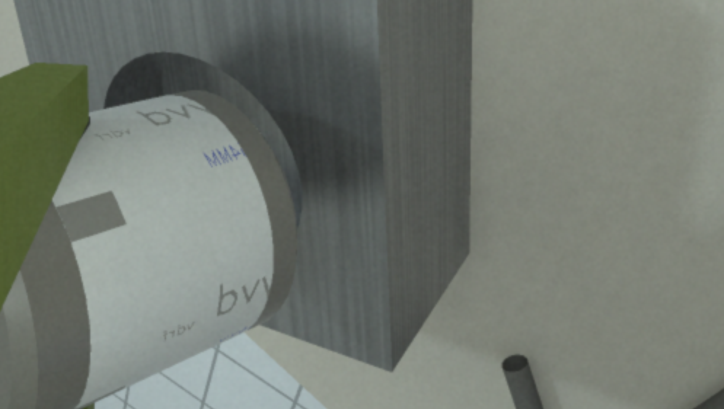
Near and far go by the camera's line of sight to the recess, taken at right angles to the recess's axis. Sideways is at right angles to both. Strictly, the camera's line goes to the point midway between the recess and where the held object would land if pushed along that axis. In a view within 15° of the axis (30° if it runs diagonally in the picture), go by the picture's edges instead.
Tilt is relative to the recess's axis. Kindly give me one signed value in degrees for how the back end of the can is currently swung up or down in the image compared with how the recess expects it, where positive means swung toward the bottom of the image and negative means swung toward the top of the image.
-20°
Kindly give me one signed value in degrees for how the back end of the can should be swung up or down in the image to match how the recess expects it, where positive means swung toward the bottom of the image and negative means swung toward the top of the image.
+20°
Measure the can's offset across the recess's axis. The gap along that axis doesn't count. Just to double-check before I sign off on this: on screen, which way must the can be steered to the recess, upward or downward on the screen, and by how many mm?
Upward, 7.8 mm
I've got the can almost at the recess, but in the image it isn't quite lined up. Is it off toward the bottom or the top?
bottom
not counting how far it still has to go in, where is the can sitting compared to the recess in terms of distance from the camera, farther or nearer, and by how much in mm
nearer, 12.0 mm
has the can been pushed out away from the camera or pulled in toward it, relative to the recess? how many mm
pulled in toward the camera, 12.0 mm
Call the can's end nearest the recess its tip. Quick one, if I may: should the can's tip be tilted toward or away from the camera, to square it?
Away
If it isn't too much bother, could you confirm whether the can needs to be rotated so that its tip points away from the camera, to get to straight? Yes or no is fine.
Yes
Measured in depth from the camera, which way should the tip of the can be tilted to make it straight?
Away from the camera
